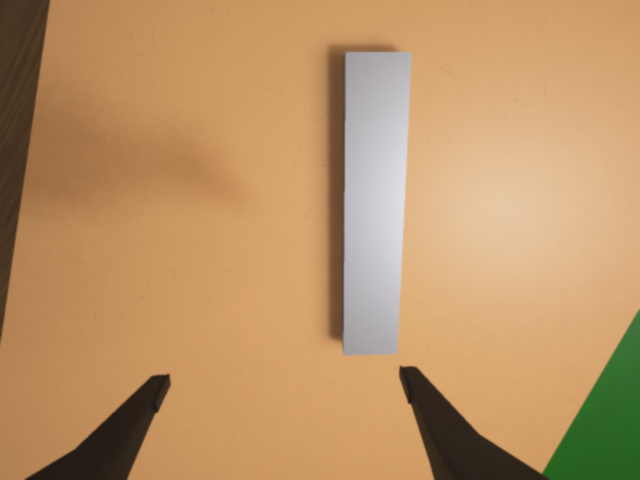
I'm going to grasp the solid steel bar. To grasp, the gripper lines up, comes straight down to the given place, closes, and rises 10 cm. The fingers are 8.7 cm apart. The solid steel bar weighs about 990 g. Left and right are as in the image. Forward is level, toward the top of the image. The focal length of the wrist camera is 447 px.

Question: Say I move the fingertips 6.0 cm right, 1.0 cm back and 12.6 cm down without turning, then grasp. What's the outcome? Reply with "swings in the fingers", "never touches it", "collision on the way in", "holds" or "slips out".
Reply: swings in the fingers

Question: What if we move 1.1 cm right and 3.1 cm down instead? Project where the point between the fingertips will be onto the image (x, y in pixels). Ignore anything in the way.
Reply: (312, 334)

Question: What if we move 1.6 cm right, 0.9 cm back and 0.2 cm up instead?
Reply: (327, 396)
